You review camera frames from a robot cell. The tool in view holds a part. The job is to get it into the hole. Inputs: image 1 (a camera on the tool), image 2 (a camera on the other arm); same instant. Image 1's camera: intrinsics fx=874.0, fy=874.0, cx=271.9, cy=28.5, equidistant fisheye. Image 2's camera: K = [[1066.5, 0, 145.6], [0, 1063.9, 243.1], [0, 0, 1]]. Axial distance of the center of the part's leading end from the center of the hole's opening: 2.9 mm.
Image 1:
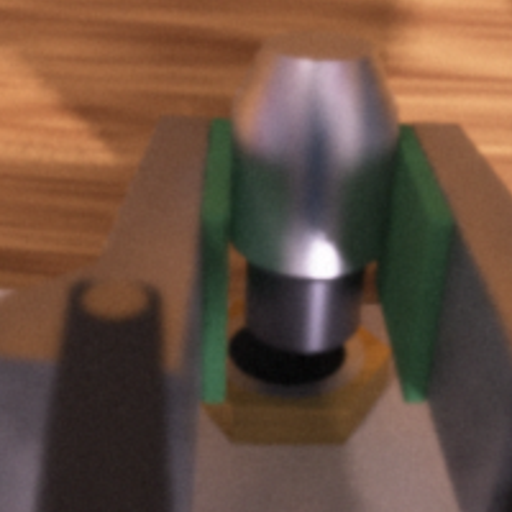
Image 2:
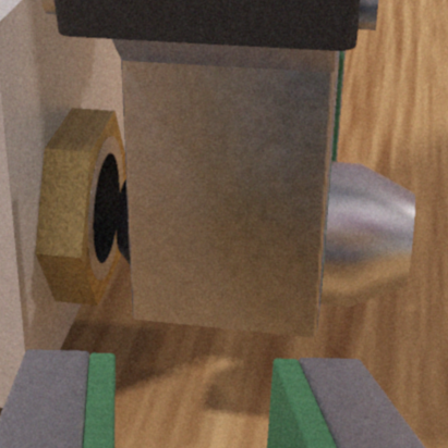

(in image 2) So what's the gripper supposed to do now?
Move the part 0.8 mm up in the image and 1.4 mm farther from the camera. Then slide it straight in.
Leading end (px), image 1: (301, 331)
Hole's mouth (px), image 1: (287, 350)
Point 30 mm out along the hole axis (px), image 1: (299, 134)
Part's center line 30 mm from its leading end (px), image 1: (315, 110)
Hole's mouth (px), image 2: (106, 208)
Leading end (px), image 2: (124, 215)
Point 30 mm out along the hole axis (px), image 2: (327, 227)
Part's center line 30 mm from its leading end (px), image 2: (349, 235)
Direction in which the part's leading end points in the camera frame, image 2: [-0.98, -0.09, 0.19]
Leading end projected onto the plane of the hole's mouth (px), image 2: (103, 214)
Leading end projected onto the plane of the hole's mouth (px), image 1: (299, 350)

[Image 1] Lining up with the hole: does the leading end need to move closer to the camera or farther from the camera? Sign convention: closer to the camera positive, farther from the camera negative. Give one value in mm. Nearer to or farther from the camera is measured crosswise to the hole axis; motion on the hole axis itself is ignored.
0.1

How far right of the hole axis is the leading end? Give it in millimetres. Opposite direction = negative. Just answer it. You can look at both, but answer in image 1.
1.6

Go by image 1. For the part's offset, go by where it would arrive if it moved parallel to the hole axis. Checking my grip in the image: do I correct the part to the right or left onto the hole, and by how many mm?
Left, 1.6 mm
